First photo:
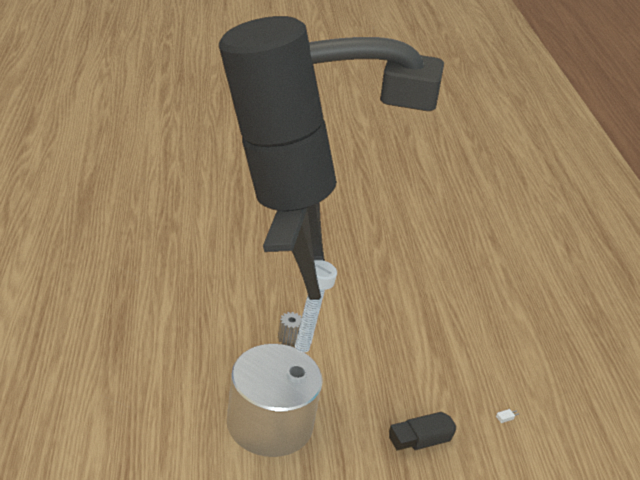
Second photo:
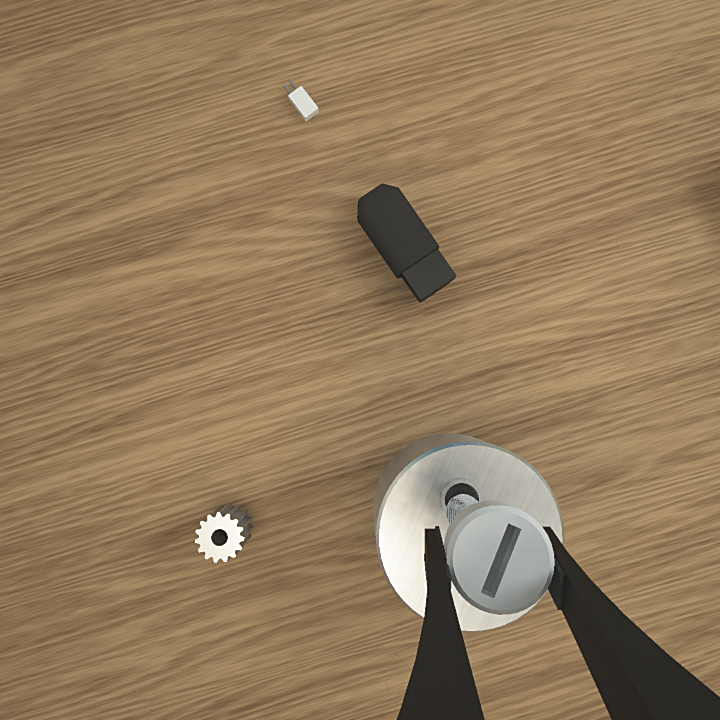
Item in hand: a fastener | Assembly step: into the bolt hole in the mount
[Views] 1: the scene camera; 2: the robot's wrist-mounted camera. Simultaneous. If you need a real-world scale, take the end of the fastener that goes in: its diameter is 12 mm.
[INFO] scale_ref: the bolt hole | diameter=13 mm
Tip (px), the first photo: [302, 347]
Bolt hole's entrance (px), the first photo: [297, 371]
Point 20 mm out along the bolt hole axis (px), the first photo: [300, 353]
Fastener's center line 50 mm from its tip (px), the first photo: [314, 297]
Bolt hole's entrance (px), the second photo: [461, 500]
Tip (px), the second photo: [463, 511]
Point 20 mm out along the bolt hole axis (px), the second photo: [471, 510]
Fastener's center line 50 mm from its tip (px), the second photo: [483, 537]
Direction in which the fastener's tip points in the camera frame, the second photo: [0.06, 0.11, 0.99]
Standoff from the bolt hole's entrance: 23.4 mm
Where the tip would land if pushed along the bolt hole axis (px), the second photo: [452, 499]
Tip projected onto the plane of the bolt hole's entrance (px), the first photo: [298, 368]
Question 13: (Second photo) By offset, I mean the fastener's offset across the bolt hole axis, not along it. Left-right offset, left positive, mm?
3.4 mm
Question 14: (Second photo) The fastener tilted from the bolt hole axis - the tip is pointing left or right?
Right
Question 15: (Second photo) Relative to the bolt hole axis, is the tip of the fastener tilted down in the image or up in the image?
Down
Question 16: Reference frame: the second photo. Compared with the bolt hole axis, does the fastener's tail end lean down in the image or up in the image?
Up
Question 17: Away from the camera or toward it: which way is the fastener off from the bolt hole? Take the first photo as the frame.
away
